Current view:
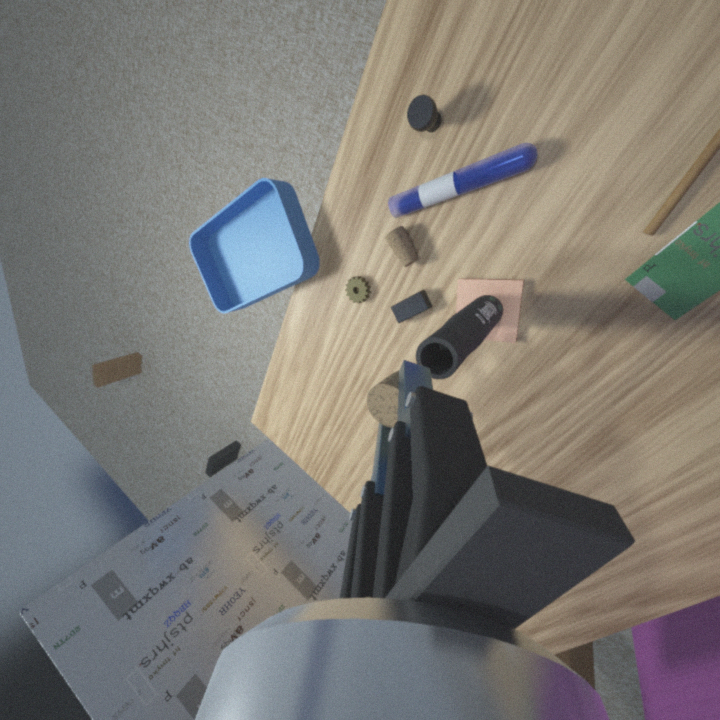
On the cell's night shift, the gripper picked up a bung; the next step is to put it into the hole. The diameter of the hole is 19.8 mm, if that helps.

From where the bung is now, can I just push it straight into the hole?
Yes. It's lined up and straight, so push it straight in.
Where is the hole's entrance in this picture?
[436, 358]
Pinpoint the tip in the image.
[417, 377]
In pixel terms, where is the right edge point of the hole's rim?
[453, 362]
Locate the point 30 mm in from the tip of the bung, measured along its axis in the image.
[391, 402]
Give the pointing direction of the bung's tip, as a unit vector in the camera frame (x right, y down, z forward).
[0.50, -0.33, 0.80]
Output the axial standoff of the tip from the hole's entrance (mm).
29.7 mm
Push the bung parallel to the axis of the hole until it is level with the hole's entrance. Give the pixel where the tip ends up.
[436, 359]
